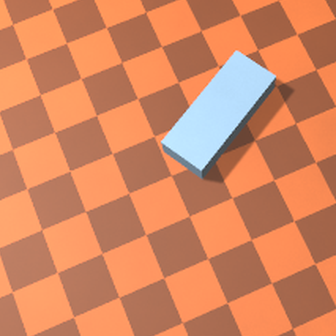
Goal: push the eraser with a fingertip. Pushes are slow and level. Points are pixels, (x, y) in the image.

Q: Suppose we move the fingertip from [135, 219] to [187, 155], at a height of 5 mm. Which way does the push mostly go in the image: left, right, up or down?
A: up

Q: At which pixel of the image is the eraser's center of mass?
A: [219, 114]

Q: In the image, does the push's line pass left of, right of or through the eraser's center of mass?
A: Through it

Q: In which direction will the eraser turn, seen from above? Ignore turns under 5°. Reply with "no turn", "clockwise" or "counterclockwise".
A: no turn
